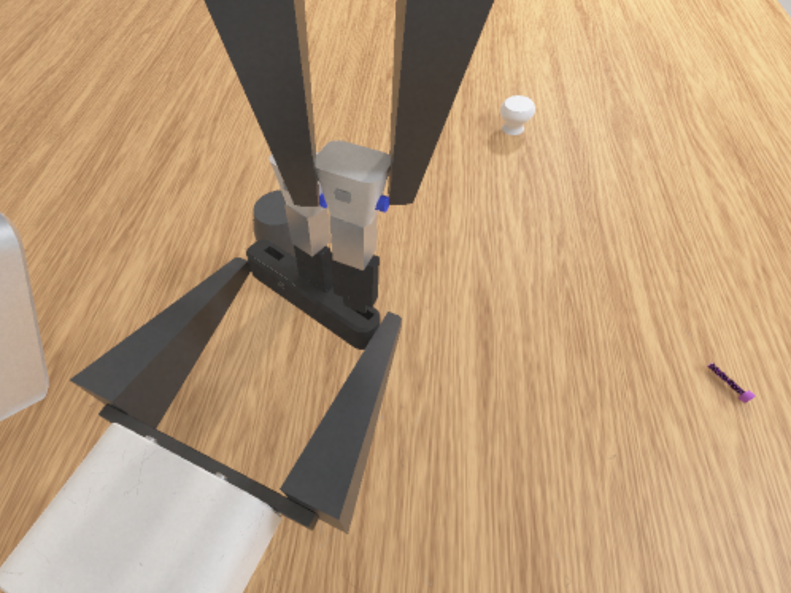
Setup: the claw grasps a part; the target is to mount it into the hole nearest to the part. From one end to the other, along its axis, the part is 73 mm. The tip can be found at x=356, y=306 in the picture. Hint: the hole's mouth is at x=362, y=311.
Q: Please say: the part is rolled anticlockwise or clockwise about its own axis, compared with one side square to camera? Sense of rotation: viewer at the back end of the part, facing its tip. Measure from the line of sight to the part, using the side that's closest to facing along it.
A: Clockwise
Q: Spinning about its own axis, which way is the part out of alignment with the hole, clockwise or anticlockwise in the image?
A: It's out anticlockwise.
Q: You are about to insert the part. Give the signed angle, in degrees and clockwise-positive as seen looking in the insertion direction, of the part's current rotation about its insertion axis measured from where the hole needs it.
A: -15°
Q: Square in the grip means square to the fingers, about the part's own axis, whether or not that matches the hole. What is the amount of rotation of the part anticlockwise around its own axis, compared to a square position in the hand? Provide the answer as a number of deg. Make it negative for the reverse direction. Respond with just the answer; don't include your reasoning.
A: -26
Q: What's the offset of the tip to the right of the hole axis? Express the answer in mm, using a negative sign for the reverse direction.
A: -2.7
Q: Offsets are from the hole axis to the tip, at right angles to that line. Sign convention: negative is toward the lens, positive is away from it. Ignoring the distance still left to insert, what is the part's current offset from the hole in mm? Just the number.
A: -5.1
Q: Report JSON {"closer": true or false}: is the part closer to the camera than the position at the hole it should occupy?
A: {"closer": true}
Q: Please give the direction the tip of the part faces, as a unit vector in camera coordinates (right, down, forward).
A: [0.01, 0.53, 0.85]
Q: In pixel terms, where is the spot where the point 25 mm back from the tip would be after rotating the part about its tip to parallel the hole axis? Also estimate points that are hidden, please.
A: x=355, y=266
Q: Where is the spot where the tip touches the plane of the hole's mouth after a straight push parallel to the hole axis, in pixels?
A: x=356, y=320
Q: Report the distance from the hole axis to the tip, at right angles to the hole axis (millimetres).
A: 5.8
